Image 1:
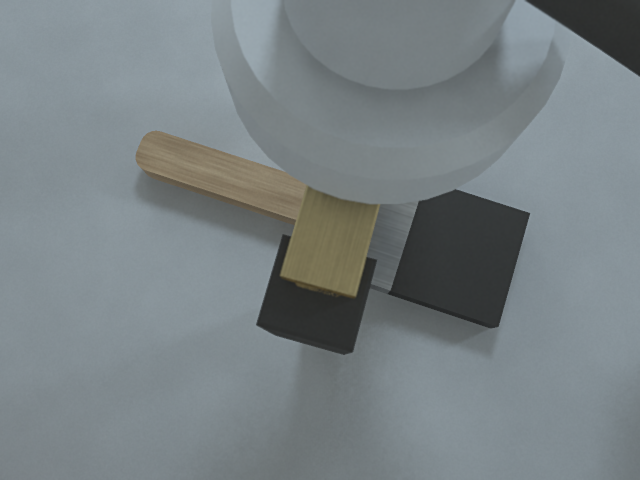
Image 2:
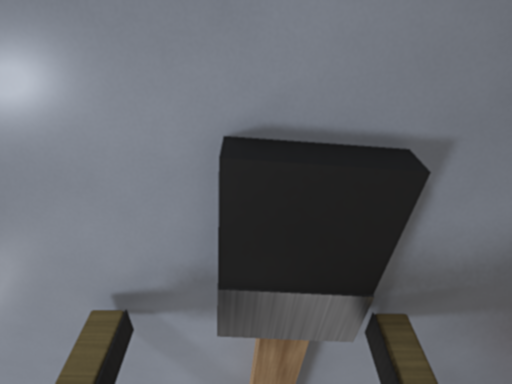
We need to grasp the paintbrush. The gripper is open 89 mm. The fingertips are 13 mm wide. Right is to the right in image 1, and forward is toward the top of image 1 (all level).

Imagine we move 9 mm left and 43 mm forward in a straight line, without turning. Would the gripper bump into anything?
Yes
